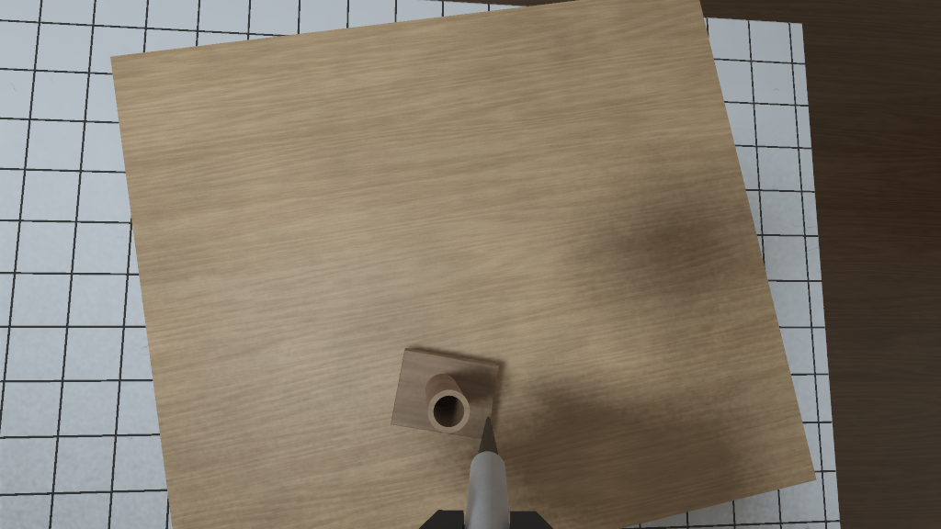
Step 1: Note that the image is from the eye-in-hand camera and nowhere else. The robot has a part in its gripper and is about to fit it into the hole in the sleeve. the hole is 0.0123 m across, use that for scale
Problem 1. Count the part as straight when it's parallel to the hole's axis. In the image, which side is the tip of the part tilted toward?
Right
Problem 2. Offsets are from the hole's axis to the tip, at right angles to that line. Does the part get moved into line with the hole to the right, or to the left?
left
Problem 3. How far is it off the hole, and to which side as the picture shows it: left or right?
16 mm to the right
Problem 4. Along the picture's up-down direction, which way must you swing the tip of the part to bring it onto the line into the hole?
Downward
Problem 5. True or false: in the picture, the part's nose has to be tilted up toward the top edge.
False
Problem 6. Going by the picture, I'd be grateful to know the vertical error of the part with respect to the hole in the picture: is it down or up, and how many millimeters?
Down, 3 mm
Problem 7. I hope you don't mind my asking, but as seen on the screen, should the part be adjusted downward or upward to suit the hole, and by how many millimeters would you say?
Upward, 3 mm
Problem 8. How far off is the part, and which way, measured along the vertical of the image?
3 mm toward the bottom
